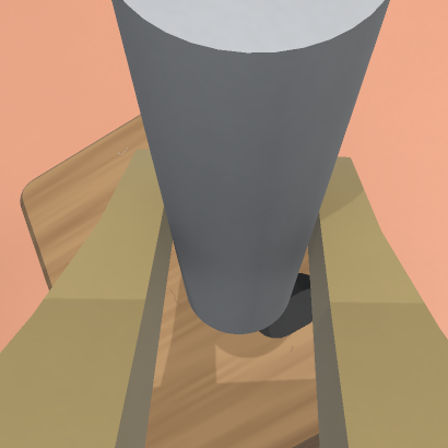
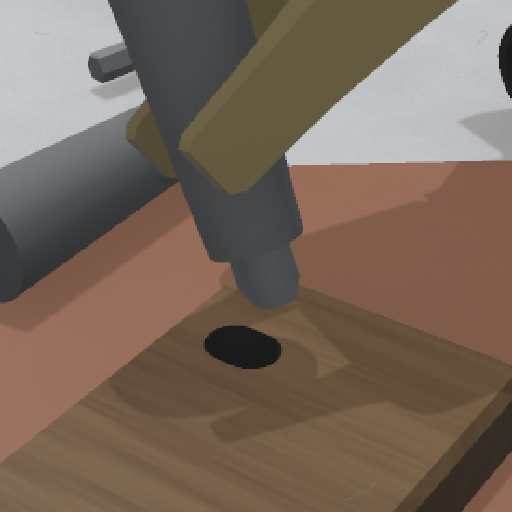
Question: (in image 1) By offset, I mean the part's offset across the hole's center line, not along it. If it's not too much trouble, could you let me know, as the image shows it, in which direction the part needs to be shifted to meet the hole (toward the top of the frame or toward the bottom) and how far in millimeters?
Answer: Toward the top of the frame, 3 mm
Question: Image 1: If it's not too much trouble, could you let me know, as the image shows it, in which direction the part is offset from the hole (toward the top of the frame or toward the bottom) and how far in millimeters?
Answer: Toward the bottom of the frame, 3 mm
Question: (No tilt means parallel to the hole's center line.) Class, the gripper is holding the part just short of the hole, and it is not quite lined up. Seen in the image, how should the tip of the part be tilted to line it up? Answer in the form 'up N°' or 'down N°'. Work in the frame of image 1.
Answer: up 6.1°
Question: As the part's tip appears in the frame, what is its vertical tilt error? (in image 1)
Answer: Tip tilted down
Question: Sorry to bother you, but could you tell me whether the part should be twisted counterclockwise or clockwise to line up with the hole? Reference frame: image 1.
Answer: Counterclockwise
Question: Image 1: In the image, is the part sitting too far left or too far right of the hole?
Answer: Left
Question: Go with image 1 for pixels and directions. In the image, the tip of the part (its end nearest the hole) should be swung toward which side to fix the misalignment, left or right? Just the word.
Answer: right
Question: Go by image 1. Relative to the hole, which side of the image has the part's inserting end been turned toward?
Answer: Left
